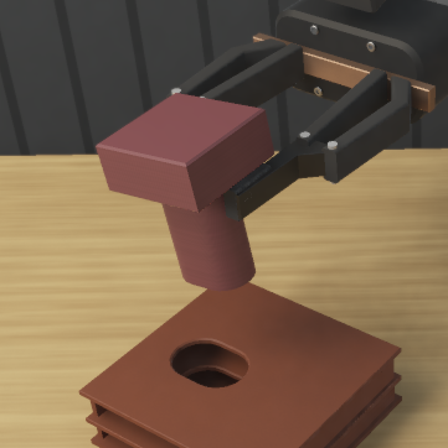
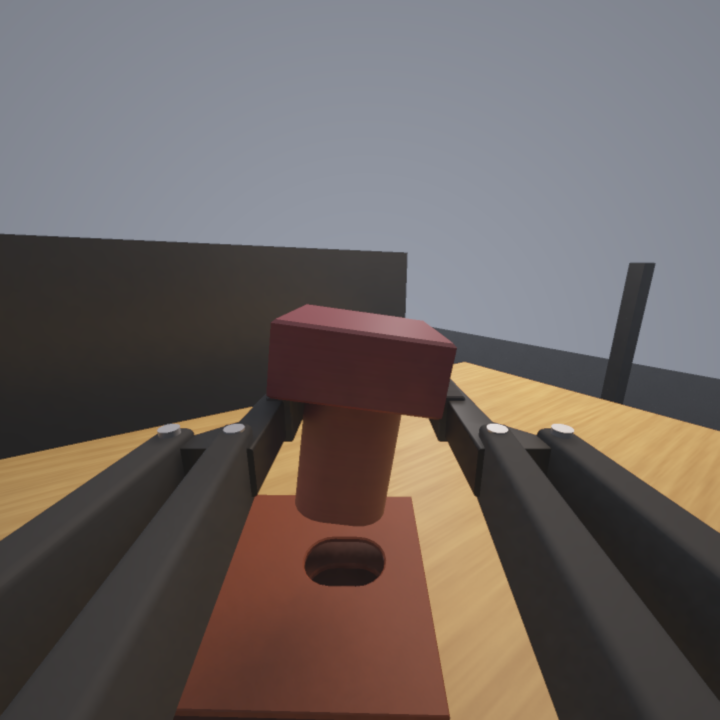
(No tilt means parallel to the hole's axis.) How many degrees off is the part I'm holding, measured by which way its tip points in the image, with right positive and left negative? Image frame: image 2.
-8°
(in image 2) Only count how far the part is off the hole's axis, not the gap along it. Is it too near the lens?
Yes
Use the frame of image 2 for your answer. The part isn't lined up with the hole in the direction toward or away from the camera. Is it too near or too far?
Too near
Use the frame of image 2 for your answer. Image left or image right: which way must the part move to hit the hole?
Image right
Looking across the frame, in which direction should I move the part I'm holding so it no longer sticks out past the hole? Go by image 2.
To the right.
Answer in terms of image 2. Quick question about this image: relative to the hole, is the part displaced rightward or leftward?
It's displaced leftward.
